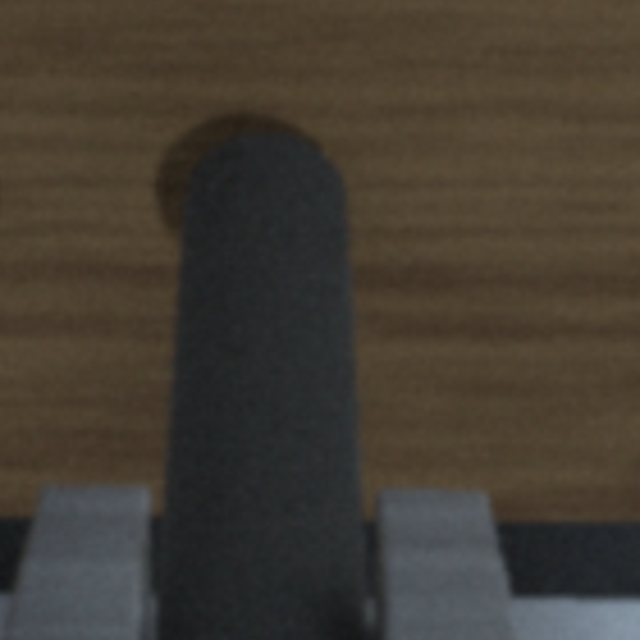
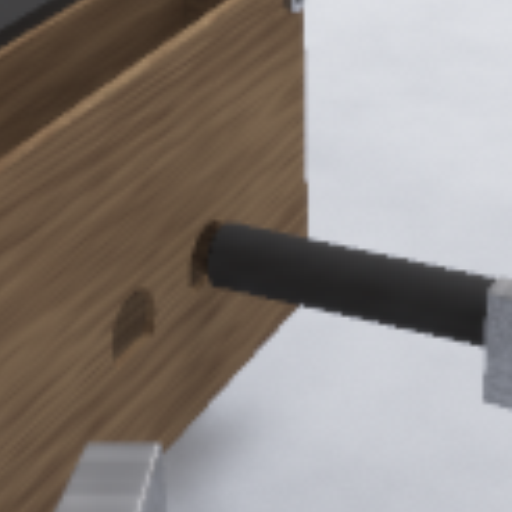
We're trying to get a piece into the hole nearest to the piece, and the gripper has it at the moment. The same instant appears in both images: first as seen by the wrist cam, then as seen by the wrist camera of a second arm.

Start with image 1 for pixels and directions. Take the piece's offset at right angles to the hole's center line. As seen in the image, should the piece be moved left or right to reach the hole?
Left

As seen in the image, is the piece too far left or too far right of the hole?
Too far right
